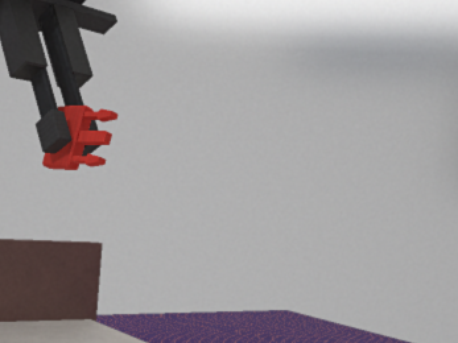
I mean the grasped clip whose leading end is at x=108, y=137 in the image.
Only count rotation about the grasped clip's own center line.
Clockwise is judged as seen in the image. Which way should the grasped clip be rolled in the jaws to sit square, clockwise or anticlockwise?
Anticlockwise
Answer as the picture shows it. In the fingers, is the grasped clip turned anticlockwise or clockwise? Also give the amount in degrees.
14 deg clockwise
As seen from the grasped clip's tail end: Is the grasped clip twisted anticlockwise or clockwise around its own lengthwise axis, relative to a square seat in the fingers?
Anticlockwise
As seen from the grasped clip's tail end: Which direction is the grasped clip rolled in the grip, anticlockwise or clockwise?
Anticlockwise
